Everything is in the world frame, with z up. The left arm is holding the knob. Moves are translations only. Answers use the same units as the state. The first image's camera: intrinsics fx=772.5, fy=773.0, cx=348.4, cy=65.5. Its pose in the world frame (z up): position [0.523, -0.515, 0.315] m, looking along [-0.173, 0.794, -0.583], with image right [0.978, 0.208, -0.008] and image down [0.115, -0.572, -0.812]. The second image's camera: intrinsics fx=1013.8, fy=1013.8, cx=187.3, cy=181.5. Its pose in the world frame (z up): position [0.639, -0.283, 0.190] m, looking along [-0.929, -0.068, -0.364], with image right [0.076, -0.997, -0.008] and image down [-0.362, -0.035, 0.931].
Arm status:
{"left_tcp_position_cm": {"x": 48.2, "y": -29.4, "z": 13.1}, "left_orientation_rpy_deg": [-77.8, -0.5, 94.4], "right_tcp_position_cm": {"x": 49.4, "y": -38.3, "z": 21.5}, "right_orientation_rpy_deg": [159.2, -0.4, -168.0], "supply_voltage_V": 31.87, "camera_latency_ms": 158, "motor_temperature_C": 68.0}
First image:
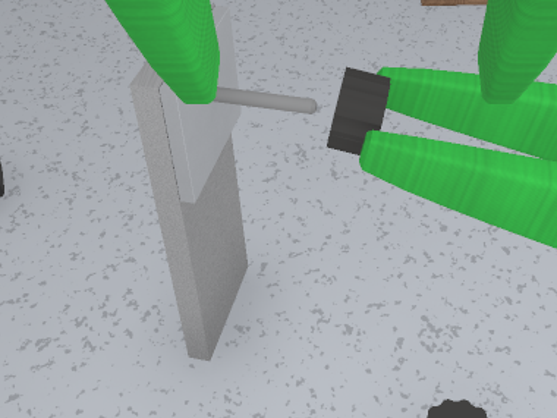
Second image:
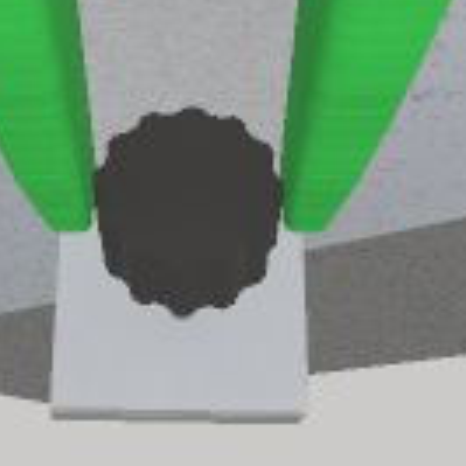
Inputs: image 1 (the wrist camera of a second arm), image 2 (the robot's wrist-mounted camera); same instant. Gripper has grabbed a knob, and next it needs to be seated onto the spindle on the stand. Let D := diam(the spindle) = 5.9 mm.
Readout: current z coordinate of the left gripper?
13.1 cm
